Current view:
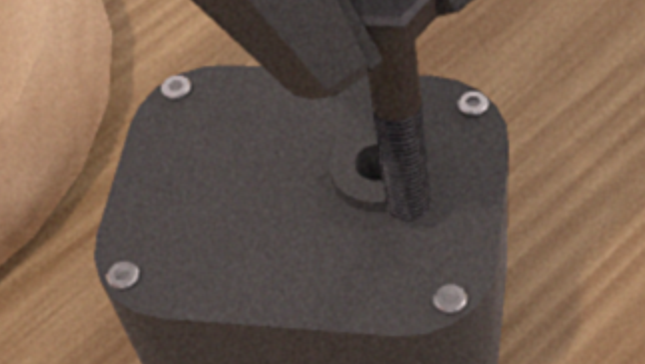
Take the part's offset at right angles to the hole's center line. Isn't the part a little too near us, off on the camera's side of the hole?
Yes
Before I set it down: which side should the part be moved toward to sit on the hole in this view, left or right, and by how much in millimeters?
Left, 3 millimeters
